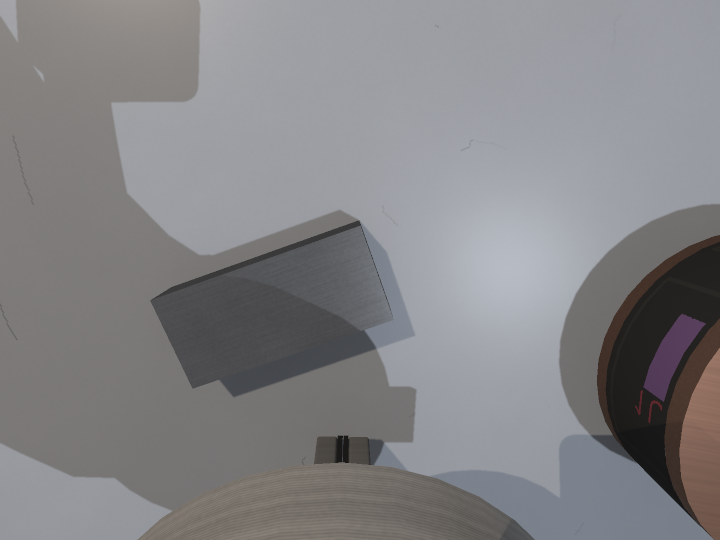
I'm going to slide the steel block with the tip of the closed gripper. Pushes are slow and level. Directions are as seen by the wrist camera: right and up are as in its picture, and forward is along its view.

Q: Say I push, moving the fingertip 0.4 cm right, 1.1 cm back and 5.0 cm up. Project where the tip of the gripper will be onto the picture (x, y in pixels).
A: (355, 294)

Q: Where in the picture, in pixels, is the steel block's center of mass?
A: (277, 302)

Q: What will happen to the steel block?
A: It slides, and turns counterclockwise by about 30° (seen from above).
